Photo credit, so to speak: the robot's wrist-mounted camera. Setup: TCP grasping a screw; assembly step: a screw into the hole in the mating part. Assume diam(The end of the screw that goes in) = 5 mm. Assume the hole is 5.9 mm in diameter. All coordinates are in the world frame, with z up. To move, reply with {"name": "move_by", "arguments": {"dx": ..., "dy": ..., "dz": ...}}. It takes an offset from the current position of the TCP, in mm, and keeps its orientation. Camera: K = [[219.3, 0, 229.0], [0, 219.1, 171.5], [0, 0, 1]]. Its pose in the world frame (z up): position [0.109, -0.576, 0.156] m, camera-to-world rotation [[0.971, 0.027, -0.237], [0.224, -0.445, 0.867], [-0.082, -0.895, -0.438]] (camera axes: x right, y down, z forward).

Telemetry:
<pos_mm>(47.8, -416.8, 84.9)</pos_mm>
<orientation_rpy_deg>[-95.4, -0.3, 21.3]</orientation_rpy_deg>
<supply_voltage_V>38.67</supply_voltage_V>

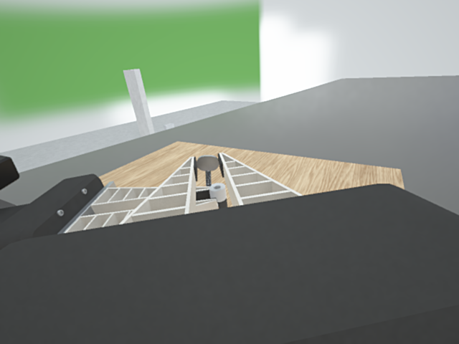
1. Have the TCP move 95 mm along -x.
{"name": "move_by", "arguments": {"dx": -95.0, "dy": 0.0, "dz": 0.0}}
